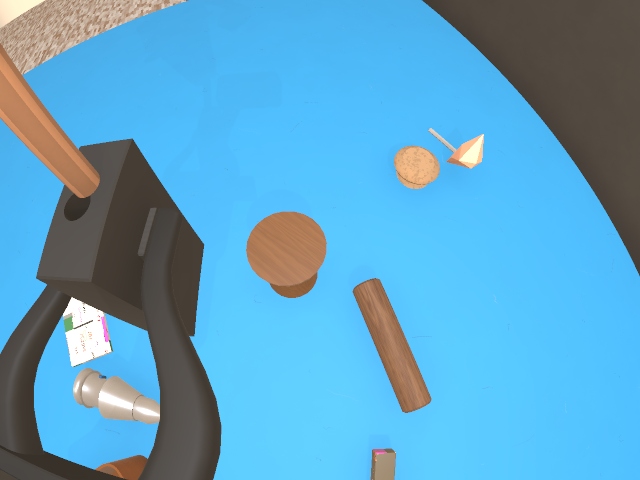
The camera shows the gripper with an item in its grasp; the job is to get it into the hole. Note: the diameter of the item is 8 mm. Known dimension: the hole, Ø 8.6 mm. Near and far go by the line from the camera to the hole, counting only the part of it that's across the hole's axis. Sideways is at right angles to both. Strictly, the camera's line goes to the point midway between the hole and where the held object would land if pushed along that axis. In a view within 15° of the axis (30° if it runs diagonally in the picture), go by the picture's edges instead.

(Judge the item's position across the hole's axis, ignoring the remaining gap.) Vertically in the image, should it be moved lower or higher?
Lower
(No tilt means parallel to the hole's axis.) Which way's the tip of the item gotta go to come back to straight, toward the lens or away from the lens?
Toward
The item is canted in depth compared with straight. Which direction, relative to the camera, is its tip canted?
Away from the camera
